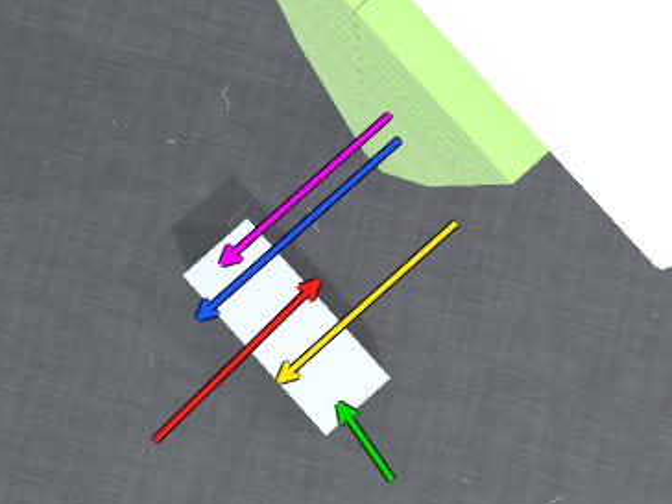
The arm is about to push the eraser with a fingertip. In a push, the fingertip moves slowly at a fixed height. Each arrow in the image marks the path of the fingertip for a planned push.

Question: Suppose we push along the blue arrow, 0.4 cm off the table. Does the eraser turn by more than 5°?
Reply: Yes
